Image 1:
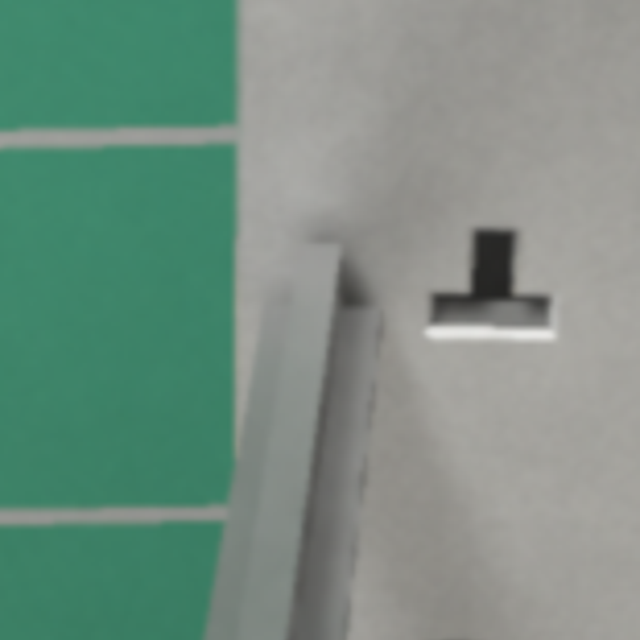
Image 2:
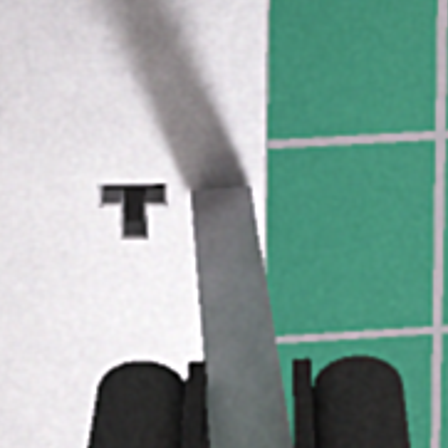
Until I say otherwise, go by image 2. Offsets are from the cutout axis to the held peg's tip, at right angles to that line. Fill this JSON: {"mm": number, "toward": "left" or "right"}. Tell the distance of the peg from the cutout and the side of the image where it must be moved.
{"mm": 11, "toward": "left"}
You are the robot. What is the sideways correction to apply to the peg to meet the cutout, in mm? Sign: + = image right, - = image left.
-11 mm
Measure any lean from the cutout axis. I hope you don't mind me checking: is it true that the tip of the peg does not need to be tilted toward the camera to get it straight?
No
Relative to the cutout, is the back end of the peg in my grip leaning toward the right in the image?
Yes
